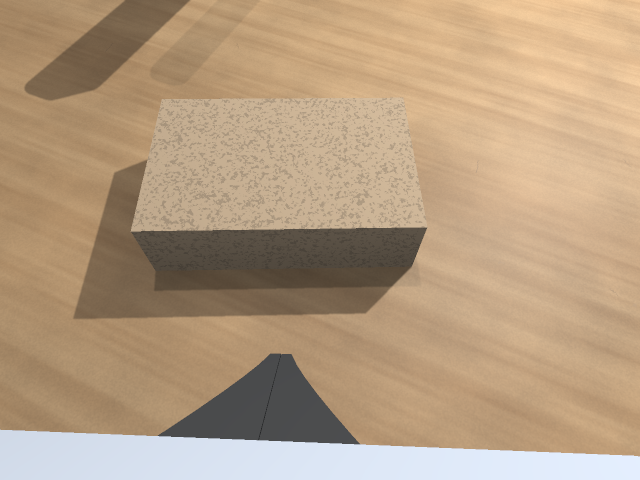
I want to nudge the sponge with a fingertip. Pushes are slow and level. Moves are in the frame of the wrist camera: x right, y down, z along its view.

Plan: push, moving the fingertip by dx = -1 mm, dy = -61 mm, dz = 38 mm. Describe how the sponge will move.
It slides along with almost no turn.

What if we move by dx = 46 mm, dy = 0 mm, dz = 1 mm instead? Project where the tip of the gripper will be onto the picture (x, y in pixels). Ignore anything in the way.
[417, 370]
